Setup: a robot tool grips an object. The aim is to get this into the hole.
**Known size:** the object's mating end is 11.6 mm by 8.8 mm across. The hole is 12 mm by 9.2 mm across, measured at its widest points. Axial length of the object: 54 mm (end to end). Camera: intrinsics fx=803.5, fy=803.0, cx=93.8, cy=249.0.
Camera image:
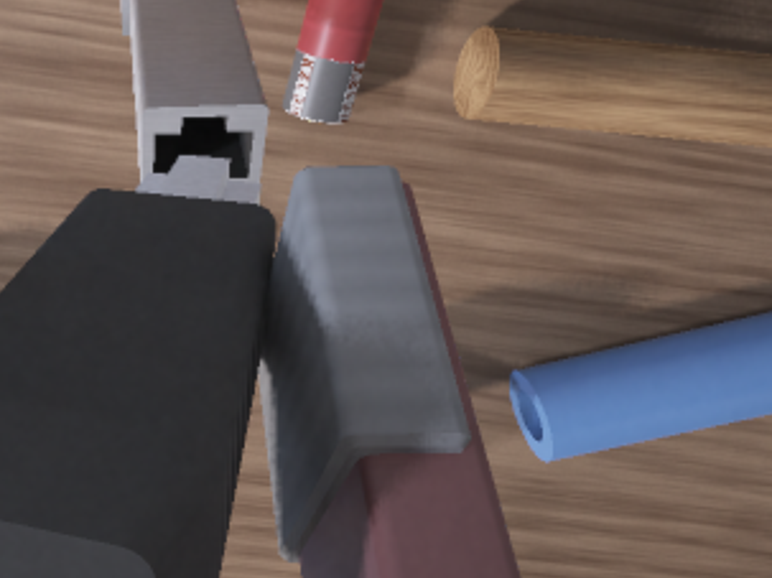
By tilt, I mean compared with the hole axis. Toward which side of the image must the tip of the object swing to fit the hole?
Left
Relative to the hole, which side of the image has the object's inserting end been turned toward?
Right
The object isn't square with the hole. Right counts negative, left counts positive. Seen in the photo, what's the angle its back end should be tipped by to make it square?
-12°
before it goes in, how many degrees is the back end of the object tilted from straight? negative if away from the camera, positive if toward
+21°
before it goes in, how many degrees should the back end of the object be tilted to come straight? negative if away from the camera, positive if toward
-21°
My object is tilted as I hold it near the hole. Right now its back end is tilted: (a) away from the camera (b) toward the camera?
b
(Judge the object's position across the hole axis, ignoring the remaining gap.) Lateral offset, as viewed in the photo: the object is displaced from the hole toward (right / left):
Left
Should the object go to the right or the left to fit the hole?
It should go to the right.
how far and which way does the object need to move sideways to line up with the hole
0.9 mm right
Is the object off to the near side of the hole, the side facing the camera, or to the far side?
near
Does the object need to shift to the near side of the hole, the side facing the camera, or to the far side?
far
